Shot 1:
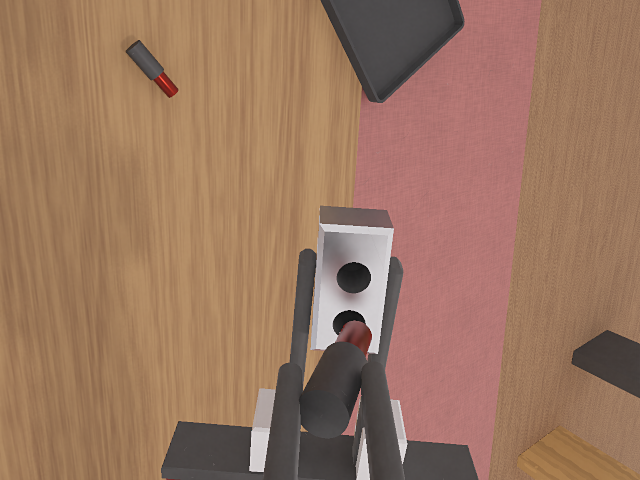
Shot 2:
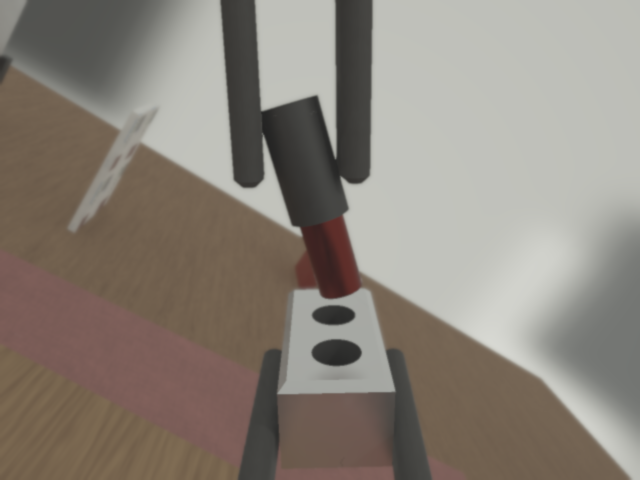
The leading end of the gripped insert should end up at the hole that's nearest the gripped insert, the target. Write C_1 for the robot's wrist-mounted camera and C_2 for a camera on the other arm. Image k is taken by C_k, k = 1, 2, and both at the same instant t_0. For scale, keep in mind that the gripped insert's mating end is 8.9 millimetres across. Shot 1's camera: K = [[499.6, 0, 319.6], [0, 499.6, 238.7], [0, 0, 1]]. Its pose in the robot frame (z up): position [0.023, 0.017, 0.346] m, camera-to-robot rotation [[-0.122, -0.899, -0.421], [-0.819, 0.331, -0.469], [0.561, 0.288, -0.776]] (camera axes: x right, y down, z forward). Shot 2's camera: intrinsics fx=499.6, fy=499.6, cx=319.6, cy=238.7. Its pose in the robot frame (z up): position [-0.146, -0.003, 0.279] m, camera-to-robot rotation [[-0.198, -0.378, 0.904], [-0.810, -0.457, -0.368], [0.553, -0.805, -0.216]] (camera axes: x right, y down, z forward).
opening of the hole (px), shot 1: (349, 324)
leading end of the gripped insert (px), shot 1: (356, 334)
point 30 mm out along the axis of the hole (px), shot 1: (354, 388)
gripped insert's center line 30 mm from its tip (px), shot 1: (330, 395)
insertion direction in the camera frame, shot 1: [0.01, -0.36, 0.93]
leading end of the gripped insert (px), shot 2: (341, 289)
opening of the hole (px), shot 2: (336, 352)
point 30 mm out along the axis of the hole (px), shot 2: (335, 206)
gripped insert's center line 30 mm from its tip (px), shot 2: (298, 142)
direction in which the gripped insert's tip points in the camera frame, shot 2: [0.27, 0.93, 0.25]
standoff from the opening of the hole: 12 mm
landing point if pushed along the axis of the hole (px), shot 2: (341, 341)
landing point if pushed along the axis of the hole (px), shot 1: (354, 313)
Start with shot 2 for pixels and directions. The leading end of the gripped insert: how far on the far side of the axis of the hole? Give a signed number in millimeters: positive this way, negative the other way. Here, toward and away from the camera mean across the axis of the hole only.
4
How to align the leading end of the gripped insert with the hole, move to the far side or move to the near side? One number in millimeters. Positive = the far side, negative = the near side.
-4
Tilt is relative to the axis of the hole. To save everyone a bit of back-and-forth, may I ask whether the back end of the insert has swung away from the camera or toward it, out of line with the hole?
Away
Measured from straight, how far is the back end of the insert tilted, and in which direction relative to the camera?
3°, away from the camera
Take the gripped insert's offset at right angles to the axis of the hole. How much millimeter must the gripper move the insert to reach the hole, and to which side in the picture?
1 mm to the left
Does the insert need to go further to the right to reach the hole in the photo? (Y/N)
N
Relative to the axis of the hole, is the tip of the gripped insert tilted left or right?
right
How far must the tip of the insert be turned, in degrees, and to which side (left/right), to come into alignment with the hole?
15 degrees, left
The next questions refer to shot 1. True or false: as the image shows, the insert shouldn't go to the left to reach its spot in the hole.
False
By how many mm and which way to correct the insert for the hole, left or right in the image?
2 mm left
